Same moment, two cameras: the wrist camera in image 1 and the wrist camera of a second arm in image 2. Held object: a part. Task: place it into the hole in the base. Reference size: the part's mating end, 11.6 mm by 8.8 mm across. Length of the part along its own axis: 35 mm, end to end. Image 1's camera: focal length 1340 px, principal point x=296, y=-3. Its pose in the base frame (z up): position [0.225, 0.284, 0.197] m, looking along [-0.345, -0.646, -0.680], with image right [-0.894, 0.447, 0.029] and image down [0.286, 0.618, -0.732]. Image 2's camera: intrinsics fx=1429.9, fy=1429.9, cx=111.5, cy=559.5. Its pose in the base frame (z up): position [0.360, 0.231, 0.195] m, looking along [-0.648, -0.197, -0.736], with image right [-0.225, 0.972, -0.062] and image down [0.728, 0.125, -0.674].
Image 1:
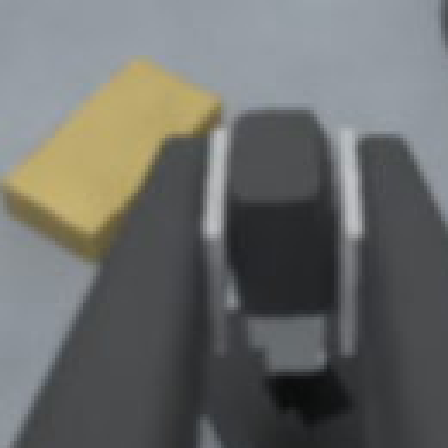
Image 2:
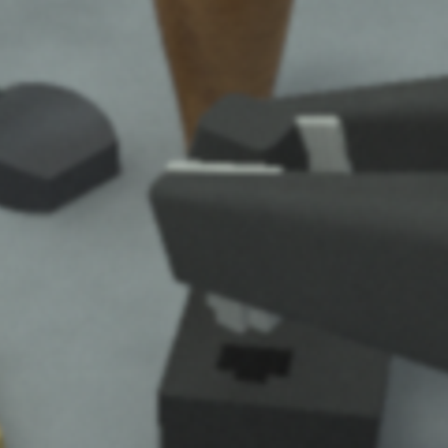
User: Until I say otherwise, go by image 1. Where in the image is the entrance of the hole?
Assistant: x=310, y=380

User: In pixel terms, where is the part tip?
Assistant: x=296, y=328

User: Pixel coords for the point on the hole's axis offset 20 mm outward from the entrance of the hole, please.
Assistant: x=316, y=290

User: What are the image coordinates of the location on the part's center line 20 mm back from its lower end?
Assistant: x=285, y=236

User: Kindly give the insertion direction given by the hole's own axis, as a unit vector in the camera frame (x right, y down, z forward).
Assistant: [-0.03, 0.73, 0.68]

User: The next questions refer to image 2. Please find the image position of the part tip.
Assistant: x=249, y=307

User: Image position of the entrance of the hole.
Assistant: x=254, y=360

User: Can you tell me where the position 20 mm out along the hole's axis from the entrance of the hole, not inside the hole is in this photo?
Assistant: x=256, y=259

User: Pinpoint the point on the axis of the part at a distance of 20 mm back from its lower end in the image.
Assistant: x=248, y=207

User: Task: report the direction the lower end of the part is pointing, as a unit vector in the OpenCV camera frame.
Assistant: [0.08, 0.60, 0.80]

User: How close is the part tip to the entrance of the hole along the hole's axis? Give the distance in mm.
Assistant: 12.3 mm

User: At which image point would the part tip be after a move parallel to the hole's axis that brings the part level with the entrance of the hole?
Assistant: x=248, y=367

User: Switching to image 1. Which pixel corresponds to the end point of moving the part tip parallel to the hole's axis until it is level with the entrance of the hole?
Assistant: x=293, y=382

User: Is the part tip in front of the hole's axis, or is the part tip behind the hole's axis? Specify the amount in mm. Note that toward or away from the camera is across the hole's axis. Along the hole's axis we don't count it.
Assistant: 0.5 mm in front

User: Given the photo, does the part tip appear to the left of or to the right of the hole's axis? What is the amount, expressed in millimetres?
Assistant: 2.2 mm left

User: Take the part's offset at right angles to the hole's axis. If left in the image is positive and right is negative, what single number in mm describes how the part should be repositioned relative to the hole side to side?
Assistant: -2.2 mm

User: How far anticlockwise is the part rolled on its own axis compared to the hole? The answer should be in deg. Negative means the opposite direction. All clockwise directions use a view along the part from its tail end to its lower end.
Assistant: -26

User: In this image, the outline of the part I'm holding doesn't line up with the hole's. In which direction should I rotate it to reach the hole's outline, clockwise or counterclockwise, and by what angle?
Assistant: Counterclockwise, 26°.

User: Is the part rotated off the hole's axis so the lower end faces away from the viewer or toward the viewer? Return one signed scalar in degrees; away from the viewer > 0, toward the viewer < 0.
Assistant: 3

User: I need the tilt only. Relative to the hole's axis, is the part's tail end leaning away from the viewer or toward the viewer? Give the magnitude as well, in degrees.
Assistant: 3 degrees toward

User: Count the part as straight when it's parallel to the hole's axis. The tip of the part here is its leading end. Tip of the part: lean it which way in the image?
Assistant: Left

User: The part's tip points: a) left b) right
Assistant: b
